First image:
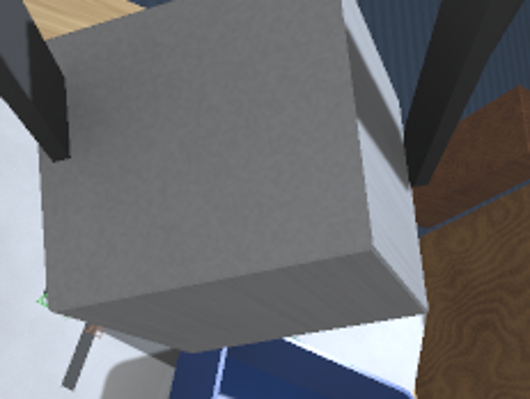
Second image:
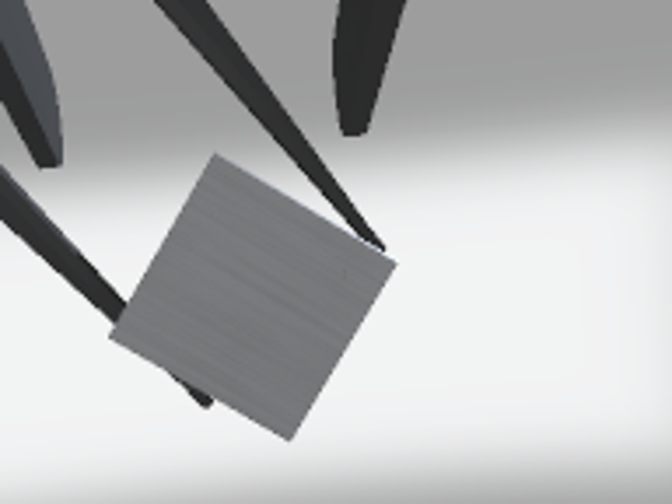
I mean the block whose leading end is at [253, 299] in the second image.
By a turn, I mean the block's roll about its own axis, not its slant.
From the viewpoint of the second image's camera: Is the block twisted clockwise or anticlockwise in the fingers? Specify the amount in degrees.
anticlockwise, 18 degrees
